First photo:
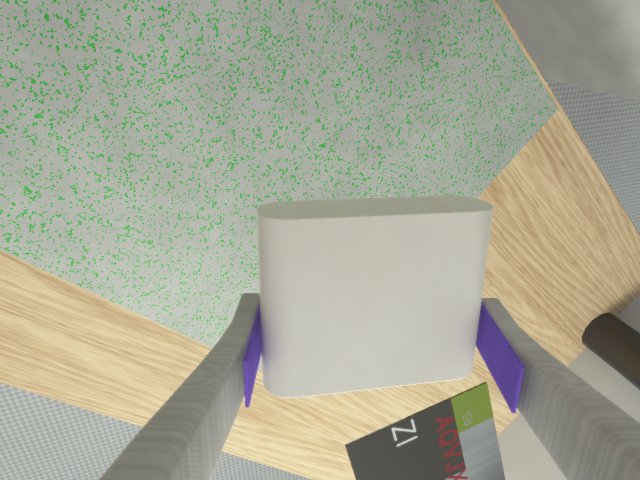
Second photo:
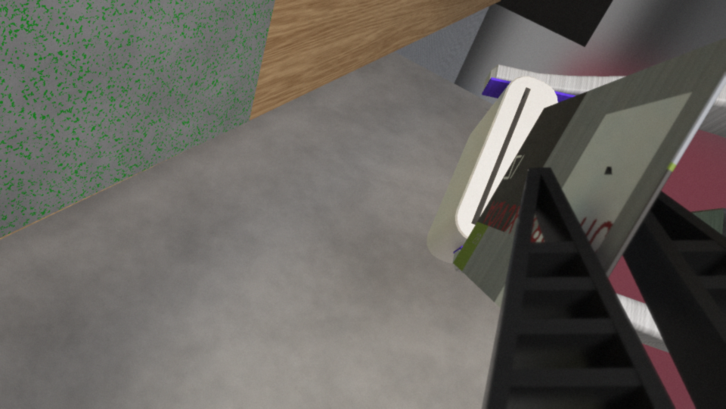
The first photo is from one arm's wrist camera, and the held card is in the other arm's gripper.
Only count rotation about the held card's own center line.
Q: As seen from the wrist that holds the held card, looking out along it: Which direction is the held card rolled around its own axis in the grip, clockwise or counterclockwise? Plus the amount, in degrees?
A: clockwise, 30.5 deg
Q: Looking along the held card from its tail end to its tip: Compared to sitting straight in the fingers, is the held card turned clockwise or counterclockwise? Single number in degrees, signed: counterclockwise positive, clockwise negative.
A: -30.5
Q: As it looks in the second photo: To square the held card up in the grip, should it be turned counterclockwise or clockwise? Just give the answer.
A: counterclockwise
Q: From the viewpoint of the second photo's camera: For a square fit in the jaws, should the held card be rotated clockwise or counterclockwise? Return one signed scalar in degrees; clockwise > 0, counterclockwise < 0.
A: -30.5
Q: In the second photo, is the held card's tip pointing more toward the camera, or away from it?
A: away
